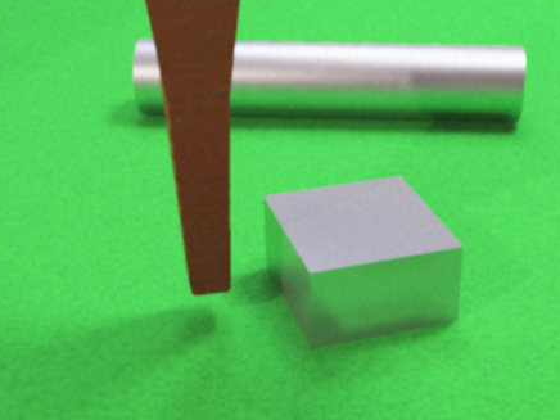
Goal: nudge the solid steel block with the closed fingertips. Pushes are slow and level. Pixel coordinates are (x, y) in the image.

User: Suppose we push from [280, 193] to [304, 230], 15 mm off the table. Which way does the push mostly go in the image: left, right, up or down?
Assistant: down

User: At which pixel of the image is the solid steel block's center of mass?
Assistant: [358, 257]

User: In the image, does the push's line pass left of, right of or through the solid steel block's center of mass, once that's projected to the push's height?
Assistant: Left of it

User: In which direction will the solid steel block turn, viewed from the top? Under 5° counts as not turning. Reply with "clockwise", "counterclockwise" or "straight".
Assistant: counterclockwise
